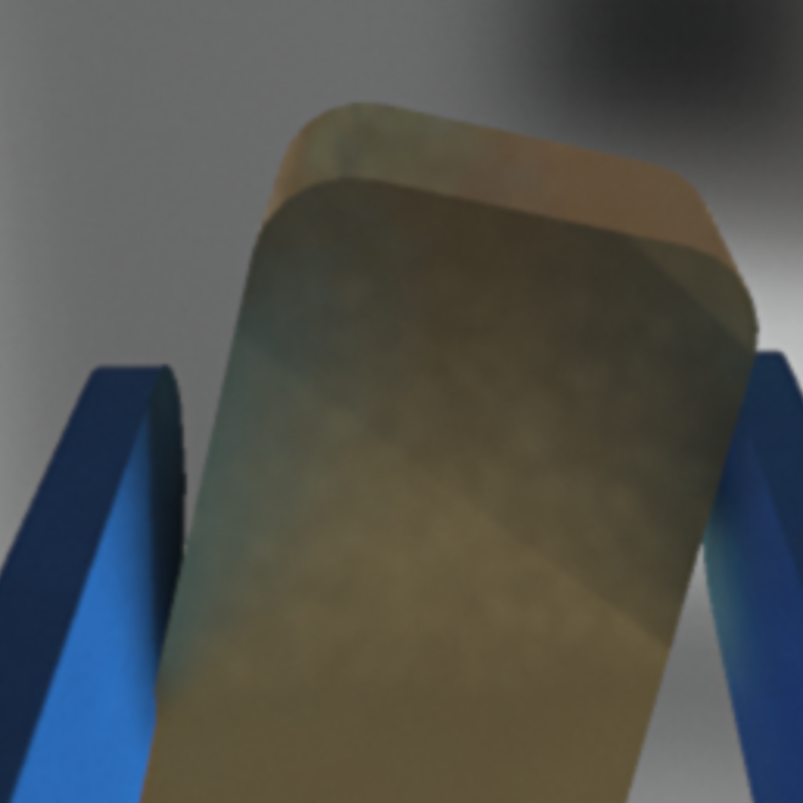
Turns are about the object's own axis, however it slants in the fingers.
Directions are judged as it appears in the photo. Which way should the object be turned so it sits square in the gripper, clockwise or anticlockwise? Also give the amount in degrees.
13° anticlockwise
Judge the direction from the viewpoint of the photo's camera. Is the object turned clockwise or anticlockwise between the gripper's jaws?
clockwise
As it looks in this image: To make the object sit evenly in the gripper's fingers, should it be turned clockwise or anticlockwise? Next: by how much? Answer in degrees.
13° anticlockwise
